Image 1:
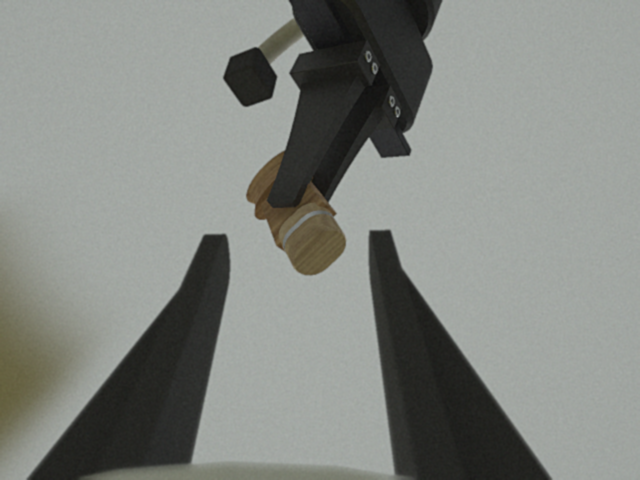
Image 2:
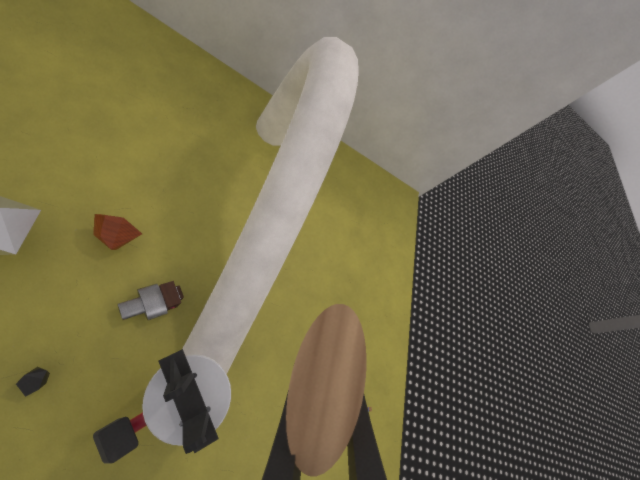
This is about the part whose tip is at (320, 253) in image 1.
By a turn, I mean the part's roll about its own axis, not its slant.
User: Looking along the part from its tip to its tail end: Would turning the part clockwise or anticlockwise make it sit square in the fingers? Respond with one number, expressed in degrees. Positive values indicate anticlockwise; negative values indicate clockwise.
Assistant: -11

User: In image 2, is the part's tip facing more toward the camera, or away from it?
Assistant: away

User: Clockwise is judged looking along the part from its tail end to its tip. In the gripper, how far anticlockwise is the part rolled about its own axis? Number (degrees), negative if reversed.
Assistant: -11

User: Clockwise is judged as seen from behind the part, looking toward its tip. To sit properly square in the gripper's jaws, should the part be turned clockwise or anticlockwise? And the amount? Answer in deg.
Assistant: anticlockwise, 11°

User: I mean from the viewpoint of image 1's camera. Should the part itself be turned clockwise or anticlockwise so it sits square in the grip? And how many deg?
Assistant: clockwise, 11°

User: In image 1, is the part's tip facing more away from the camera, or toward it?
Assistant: toward
